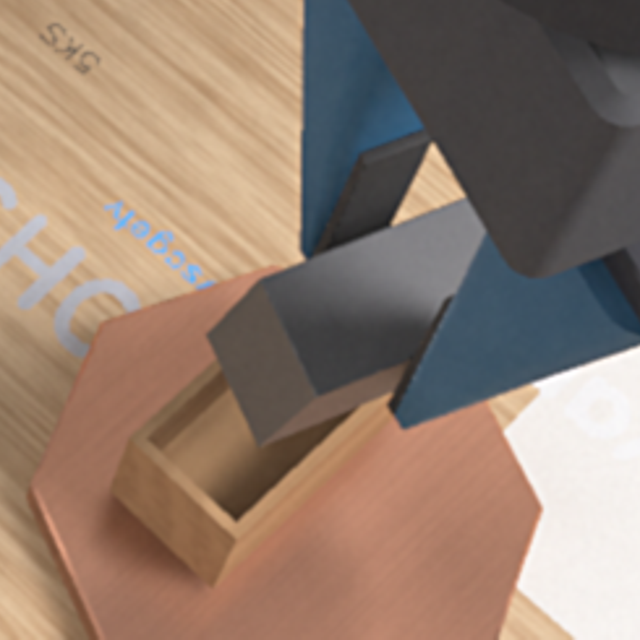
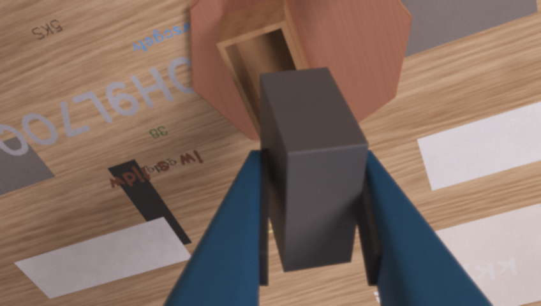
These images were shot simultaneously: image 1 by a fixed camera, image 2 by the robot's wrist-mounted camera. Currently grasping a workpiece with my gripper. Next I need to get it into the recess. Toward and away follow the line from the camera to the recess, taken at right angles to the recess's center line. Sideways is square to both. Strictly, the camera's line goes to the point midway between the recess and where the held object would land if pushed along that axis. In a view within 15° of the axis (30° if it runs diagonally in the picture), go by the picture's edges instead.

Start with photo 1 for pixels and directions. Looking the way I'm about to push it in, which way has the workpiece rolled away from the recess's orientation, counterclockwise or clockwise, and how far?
Clockwise, 20°.
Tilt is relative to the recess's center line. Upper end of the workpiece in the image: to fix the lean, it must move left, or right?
left
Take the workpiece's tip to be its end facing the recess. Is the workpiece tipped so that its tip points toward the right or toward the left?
Its tip points toward the left.
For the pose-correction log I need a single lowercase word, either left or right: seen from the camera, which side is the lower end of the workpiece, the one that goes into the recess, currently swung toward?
left
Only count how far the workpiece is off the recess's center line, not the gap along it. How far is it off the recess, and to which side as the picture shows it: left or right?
5.7 mm to the right
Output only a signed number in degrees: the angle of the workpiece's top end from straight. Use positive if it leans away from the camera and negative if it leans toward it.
-9
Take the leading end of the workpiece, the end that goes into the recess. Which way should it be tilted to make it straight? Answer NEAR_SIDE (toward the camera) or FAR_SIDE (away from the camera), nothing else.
NEAR_SIDE
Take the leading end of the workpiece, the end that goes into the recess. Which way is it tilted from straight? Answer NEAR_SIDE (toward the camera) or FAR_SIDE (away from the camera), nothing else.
FAR_SIDE
